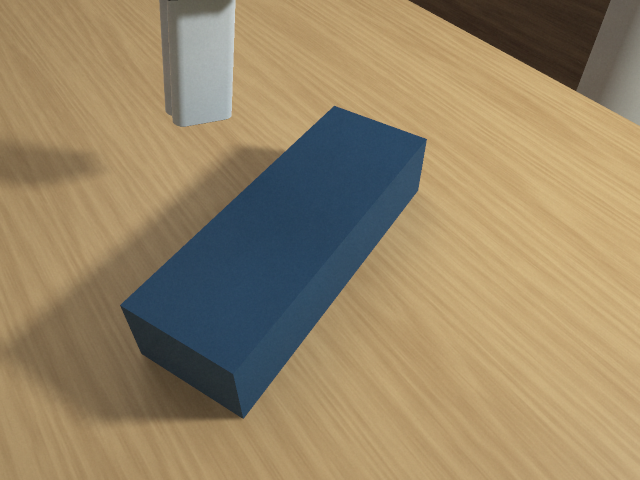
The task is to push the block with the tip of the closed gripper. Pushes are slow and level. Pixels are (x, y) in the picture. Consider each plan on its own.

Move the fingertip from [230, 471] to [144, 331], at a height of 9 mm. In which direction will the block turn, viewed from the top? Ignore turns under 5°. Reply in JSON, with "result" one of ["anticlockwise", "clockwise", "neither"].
{"result": "clockwise"}

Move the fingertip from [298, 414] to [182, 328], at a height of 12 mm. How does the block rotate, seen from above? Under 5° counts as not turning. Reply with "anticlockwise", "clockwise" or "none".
clockwise

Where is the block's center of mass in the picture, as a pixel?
[296, 237]

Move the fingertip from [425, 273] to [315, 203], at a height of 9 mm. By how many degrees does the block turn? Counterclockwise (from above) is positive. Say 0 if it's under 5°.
32

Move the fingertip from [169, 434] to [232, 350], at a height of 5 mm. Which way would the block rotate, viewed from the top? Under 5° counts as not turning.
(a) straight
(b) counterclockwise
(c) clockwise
a

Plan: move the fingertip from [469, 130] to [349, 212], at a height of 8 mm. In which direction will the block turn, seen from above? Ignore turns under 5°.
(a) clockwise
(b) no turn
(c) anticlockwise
b

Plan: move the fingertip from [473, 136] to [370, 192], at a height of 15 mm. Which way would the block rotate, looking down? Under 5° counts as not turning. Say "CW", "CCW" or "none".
none
